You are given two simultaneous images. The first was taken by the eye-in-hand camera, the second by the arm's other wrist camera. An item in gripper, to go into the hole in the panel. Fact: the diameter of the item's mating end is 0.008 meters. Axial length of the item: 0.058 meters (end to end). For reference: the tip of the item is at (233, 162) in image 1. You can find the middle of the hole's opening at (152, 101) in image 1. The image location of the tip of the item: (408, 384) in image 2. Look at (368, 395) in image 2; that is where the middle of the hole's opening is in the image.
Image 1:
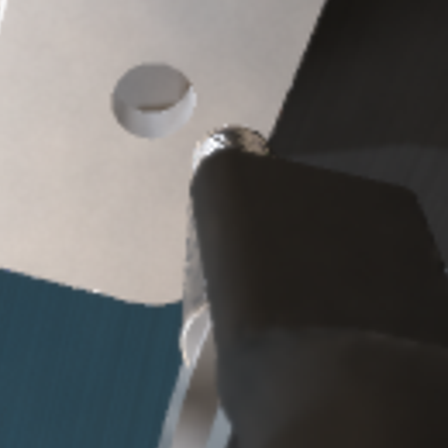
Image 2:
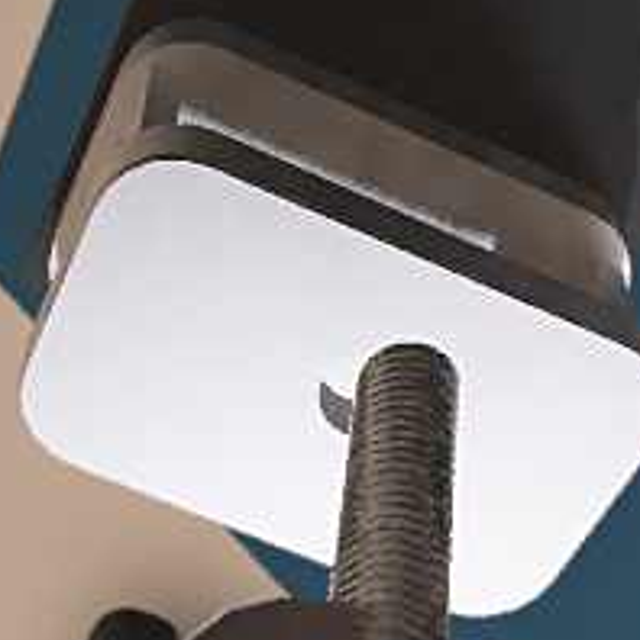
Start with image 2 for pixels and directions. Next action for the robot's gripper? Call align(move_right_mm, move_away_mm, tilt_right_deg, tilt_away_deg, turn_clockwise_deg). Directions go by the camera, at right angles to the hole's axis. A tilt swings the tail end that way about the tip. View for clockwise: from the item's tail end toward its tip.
align(-3.1, 6.9, 5, -2, 0)
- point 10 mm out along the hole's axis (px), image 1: (154, 146)
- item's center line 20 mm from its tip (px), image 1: (233, 256)
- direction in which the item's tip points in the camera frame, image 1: [0.14, -0.50, 0.85]
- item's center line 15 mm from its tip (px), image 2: (397, 503)
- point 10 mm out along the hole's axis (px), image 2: (372, 460)
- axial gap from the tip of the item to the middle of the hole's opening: 11 mm
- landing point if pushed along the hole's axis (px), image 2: (402, 316)
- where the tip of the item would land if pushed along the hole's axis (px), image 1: (227, 112)
